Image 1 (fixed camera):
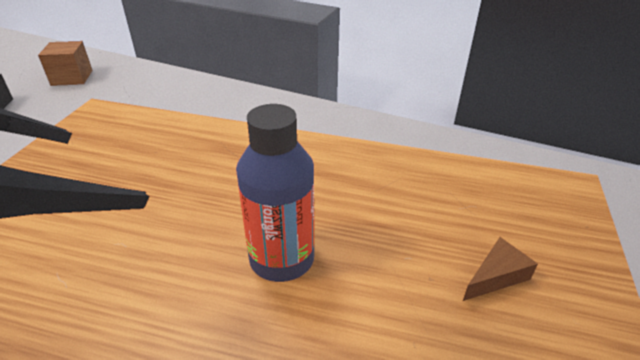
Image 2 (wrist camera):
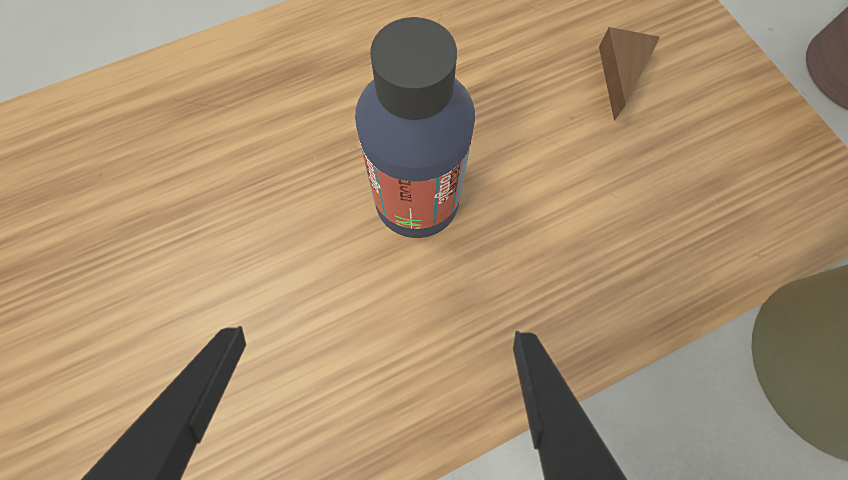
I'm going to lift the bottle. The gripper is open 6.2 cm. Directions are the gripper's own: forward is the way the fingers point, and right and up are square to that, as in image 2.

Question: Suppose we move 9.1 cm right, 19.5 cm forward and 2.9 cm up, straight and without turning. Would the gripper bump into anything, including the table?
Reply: Yes.

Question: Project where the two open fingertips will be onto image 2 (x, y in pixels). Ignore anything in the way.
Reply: (516, 54) and (628, 56)

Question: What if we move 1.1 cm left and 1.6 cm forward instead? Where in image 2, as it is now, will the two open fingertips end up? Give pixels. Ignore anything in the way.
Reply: (221, 291) and (460, 295)

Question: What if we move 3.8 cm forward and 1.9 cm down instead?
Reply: (295, 297) and (488, 300)

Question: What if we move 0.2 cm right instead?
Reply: (252, 335) and (521, 339)

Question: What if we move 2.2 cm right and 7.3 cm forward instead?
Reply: (372, 197) and (542, 200)

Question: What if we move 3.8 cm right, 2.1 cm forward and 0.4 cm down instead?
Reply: (413, 293) and (640, 297)

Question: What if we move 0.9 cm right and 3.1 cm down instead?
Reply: (299, 423) and (533, 427)

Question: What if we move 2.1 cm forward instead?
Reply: (271, 280) and (502, 284)

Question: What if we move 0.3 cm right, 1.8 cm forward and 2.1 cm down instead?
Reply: (288, 347) and (504, 351)
